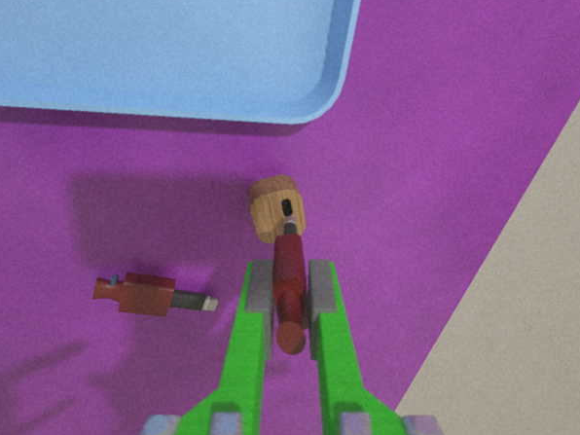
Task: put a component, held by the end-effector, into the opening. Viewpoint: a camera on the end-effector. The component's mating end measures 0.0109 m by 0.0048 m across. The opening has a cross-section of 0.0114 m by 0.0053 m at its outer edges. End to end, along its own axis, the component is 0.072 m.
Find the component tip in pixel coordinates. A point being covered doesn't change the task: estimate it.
[291, 224]
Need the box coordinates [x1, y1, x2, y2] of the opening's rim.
[280, 198, 292, 216]
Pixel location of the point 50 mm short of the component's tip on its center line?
[291, 292]
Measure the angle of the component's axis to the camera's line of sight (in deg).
31 deg
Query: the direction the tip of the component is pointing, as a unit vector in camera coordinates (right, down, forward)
[0.00, -0.51, 0.86]
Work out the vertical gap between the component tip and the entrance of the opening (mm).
9.2 mm
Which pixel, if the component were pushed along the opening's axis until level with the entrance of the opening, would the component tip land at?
[287, 214]
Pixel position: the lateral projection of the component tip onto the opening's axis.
[290, 217]
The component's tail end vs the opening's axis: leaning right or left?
left
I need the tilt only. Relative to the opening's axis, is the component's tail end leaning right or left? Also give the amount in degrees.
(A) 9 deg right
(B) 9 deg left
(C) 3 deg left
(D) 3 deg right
B
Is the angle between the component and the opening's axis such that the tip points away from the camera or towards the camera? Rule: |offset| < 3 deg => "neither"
away
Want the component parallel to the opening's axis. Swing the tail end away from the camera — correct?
yes
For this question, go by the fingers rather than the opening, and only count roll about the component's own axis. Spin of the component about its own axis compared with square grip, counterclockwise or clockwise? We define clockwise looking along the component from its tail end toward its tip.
counterclockwise
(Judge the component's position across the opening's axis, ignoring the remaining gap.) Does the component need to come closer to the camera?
Yes.
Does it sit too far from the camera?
Yes.
